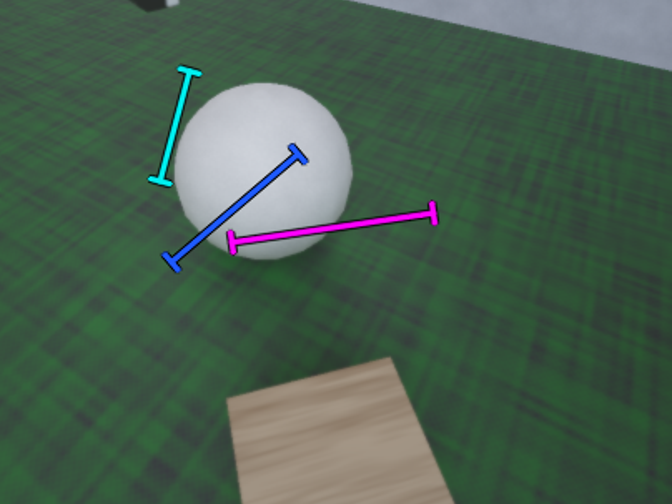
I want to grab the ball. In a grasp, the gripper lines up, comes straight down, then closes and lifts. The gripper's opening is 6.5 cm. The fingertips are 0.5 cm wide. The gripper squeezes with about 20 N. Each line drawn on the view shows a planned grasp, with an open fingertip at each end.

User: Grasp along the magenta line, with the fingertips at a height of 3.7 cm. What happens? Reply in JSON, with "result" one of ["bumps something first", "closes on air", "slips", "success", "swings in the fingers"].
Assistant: {"result": "closes on air"}
